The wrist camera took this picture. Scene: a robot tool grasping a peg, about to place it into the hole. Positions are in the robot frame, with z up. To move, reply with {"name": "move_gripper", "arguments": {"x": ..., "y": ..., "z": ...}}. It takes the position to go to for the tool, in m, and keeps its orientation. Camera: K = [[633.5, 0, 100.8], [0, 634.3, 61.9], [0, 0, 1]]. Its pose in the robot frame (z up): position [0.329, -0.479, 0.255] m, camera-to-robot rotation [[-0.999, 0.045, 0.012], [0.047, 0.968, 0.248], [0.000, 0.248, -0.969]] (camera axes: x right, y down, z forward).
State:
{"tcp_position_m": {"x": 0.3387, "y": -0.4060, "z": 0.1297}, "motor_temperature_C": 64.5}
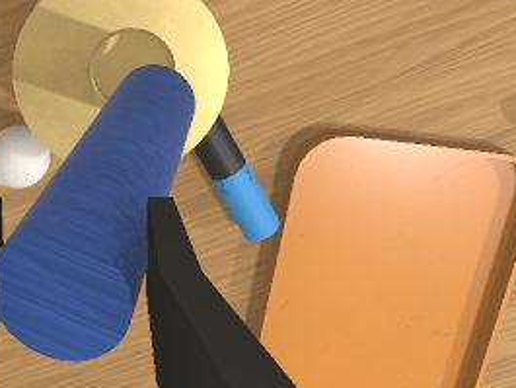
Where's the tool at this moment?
{"x": 0.3387, "y": -0.4060, "z": 0.1297}

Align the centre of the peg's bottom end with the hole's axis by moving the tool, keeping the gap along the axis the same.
{"name": "move_gripper", "arguments": {"x": 0.3465, "y": -0.4144, "z": 0.1297}}

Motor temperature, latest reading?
64.5 C

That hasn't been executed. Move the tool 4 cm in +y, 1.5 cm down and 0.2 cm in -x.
{"name": "move_gripper", "arguments": {"x": 0.3367, "y": -0.3660, "z": 0.1147}}
